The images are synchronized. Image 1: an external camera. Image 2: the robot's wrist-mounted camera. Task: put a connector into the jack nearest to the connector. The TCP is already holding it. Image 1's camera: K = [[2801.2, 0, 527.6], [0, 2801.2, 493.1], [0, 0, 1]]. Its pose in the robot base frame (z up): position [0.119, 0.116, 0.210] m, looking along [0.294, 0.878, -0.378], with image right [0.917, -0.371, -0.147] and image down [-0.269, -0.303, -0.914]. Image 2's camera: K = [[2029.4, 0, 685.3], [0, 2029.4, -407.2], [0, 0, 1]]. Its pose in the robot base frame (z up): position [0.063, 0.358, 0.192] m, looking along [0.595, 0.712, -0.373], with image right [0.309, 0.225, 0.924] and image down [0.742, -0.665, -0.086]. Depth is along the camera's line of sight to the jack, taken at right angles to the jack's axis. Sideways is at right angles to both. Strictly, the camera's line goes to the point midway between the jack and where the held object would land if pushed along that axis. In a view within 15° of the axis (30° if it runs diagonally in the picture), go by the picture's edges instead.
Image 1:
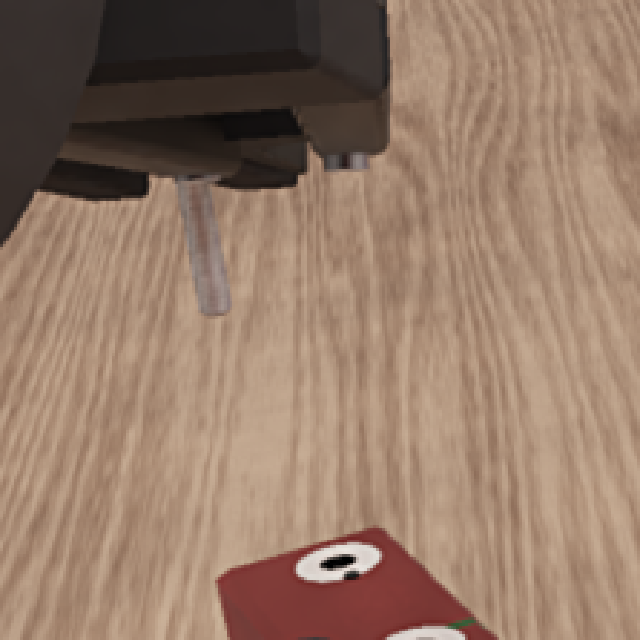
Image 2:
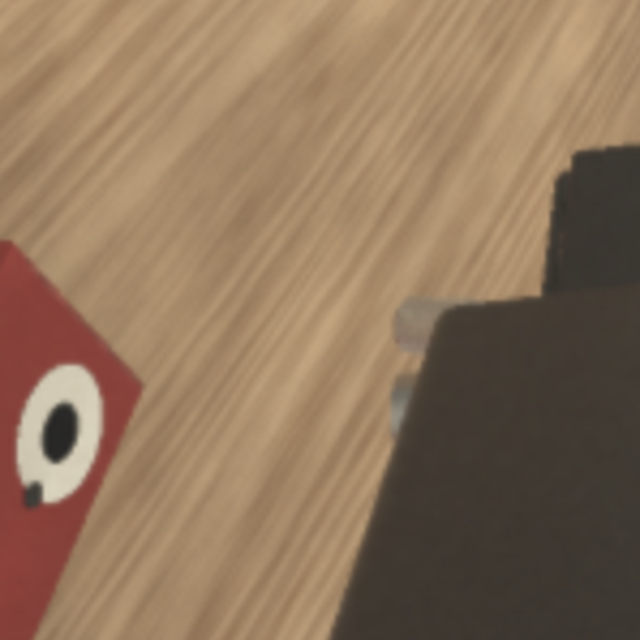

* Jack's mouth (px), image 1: (338, 562)
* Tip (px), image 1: (216, 313)
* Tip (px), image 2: (401, 324)
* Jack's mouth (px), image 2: (60, 432)
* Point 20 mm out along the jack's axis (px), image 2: (270, 450)
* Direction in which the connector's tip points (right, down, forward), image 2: [-0.93, 0.08, 0.36]
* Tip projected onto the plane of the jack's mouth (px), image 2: (57, 305)
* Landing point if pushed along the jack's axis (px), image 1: (266, 559)
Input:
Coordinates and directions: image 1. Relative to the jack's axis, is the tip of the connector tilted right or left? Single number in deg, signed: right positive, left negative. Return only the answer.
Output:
-1
